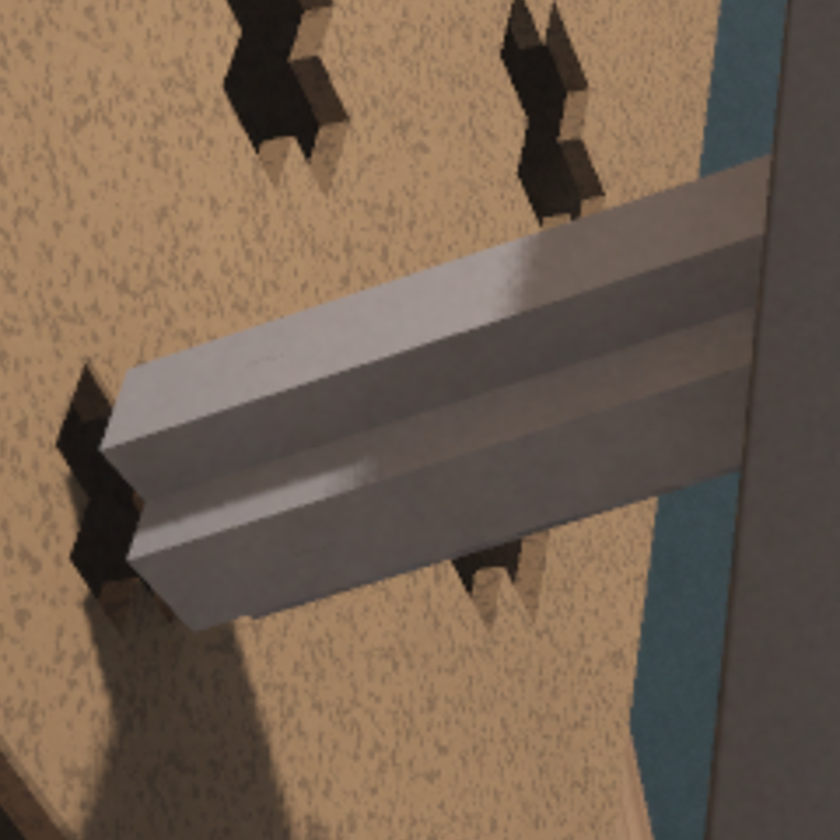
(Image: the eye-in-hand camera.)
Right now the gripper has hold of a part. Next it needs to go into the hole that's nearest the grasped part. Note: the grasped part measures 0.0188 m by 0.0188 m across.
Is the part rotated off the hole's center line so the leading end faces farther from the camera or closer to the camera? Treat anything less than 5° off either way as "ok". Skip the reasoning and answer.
Farther

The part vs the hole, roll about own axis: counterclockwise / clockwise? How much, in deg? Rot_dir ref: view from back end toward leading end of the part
0°

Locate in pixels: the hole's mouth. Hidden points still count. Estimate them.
(131, 495)

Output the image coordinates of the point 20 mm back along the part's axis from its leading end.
(439, 417)

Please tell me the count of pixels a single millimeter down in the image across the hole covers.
14.1

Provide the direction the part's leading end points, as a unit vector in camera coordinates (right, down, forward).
[-0.93, 0.30, 0.22]

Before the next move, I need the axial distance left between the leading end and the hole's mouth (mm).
5

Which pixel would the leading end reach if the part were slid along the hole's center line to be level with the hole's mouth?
(129, 506)

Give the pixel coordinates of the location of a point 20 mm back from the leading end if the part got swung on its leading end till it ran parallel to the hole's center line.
(460, 452)
